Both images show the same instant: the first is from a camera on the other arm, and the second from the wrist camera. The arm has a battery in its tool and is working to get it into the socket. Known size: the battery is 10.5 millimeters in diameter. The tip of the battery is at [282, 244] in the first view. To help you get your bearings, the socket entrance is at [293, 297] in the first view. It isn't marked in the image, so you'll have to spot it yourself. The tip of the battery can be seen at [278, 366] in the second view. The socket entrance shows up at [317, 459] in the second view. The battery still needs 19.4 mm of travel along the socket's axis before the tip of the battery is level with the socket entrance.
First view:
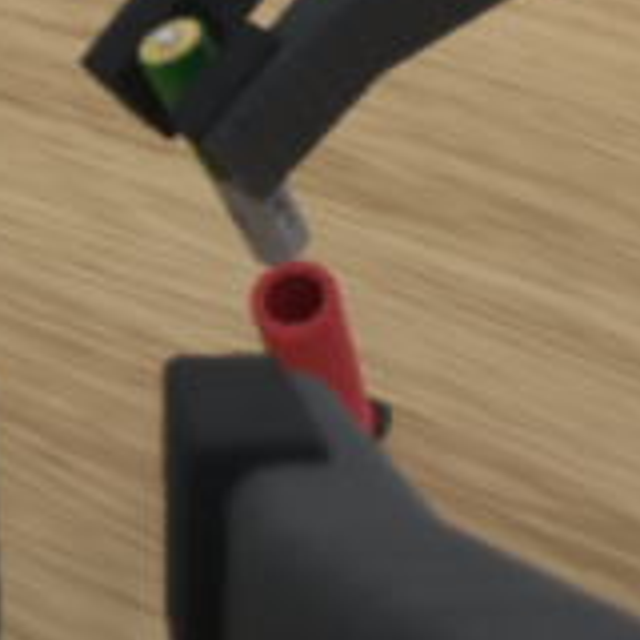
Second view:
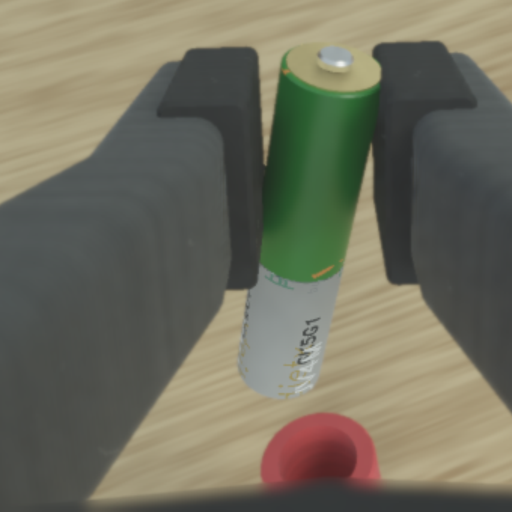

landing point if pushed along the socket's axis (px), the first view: [300, 303]
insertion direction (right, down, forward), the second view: [0.17, 0.82, 0.55]
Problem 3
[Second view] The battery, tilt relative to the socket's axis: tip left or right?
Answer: left
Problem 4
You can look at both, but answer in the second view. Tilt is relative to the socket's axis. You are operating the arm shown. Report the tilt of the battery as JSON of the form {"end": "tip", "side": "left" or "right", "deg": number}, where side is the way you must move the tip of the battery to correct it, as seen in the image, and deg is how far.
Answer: {"end": "tip", "side": "right", "deg": 17}
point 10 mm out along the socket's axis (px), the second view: [305, 413]
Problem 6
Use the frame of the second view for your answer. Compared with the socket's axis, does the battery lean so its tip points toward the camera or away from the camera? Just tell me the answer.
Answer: away
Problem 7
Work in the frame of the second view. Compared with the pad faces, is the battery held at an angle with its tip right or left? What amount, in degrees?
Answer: 10° left
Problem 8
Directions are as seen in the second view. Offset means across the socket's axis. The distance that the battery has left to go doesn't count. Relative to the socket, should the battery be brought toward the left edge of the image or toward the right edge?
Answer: It should be brought toward the right edge.
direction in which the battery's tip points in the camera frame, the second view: [-0.15, 0.82, 0.55]
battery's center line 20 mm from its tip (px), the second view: [300, 248]
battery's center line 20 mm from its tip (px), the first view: [234, 157]
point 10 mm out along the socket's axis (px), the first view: [284, 268]
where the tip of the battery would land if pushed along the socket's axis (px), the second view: [304, 461]
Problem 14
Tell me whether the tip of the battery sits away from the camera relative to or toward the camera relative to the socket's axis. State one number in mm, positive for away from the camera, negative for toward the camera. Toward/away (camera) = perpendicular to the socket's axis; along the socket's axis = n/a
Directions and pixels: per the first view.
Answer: -1.6
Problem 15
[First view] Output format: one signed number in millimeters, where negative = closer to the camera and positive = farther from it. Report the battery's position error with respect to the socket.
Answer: -1.6
